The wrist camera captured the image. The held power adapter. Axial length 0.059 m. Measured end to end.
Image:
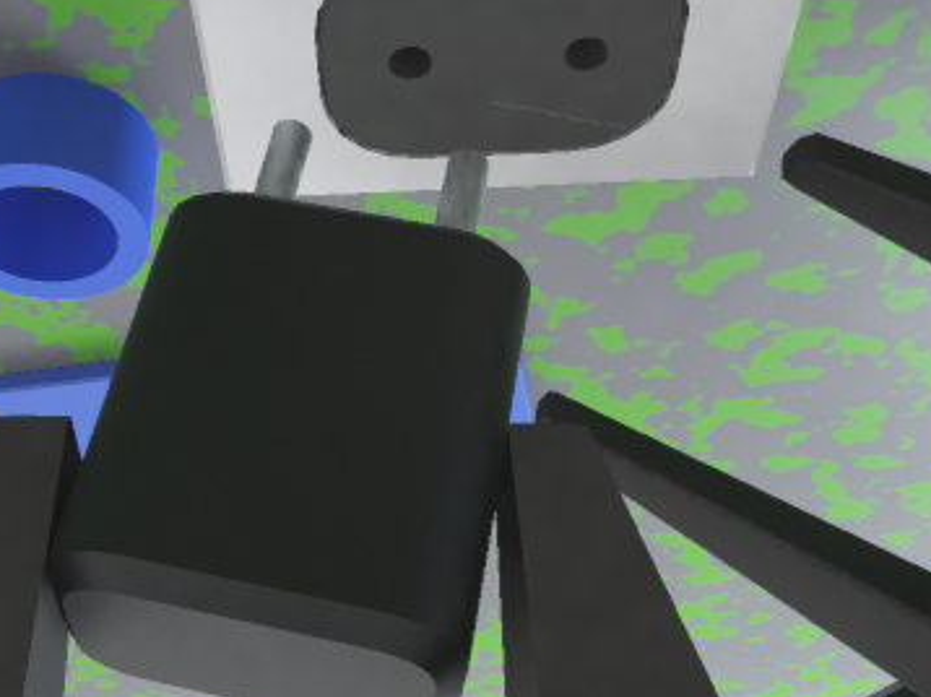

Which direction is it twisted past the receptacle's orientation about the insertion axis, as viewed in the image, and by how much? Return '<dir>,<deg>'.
clockwise,5
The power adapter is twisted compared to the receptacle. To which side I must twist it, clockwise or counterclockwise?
Counterclockwise
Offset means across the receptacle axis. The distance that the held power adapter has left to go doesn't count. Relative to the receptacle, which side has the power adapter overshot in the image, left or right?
Left
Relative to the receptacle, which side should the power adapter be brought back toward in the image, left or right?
Right
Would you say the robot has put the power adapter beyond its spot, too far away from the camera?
Yes
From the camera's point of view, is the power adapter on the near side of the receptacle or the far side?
The far side.
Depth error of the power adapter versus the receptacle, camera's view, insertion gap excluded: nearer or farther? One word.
farther
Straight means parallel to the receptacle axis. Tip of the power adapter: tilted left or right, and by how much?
Right by 12°
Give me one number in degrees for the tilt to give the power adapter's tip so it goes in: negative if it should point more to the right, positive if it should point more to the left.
+12°
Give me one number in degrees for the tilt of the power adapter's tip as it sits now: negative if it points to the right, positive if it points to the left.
-12°
